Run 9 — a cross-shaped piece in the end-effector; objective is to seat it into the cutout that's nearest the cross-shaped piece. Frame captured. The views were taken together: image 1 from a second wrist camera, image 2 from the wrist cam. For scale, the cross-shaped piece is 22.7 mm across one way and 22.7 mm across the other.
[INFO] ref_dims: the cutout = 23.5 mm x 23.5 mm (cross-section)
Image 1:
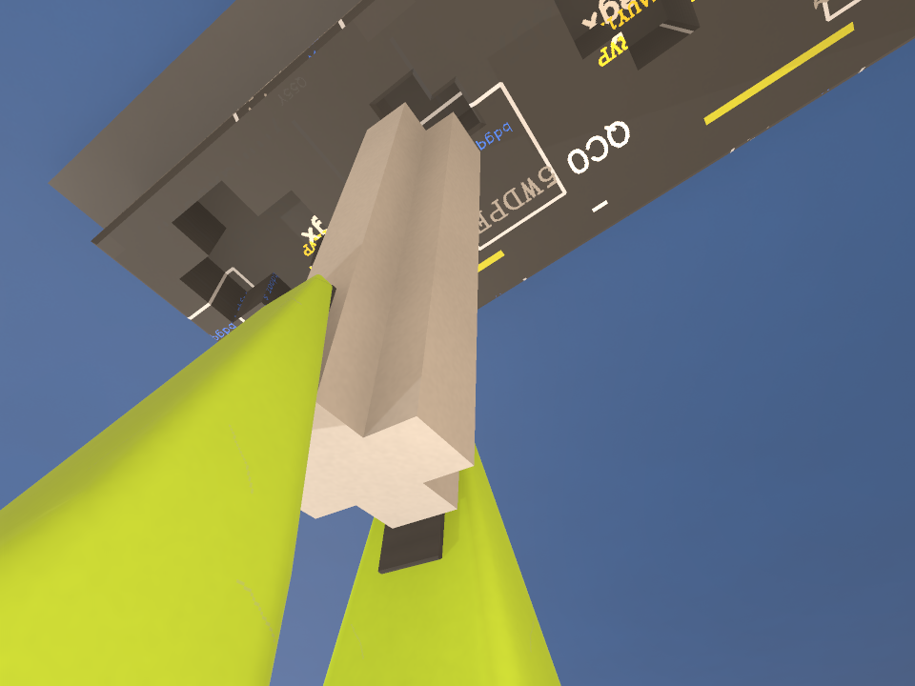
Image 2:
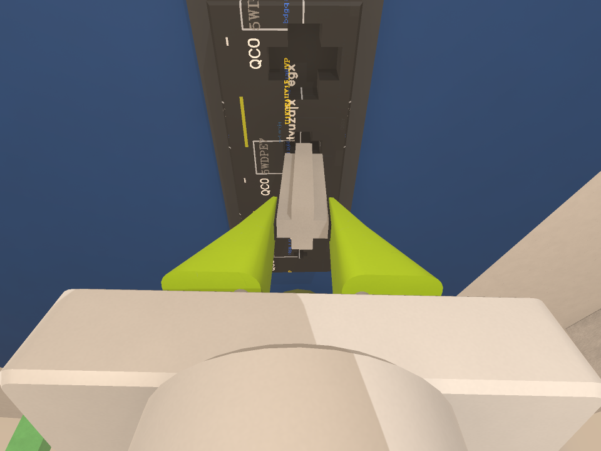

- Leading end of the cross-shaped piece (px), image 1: (421, 162)
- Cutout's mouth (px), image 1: (425, 135)
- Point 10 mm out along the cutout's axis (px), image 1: (427, 148)
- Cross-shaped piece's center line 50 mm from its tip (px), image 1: (388, 329)
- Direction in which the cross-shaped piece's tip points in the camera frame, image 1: [0.04, -0.69, 0.72]
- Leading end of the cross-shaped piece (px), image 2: (303, 160)
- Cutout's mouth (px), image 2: (302, 148)
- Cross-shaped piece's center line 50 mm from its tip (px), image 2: (302, 202)
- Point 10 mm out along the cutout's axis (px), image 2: (303, 157)
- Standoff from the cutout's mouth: 16.3 mm
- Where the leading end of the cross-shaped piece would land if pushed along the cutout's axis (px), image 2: (302, 146)
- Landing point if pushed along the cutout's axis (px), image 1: (419, 140)
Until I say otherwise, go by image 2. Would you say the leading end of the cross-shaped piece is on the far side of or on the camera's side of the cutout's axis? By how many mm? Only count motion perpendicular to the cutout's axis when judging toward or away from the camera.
Camera's side, 1.9 mm
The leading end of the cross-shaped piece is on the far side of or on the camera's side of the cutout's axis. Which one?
Camera's side
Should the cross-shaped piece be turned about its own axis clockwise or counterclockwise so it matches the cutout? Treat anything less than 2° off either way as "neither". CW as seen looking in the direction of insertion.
neither
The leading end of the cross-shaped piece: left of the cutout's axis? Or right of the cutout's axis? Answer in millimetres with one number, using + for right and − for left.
+0.2
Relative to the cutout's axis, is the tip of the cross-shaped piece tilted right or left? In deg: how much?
Right, 2°
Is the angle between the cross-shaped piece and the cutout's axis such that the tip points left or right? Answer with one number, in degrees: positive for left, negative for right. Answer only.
-2
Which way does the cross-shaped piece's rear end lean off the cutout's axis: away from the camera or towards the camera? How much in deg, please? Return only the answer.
Towards, 11°
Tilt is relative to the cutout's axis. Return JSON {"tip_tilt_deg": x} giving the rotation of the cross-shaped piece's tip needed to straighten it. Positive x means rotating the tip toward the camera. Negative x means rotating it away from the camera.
{"tip_tilt_deg": 11}
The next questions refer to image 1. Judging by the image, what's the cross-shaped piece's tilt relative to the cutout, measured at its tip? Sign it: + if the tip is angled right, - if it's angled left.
8°
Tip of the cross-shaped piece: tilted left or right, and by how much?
Right by 8°
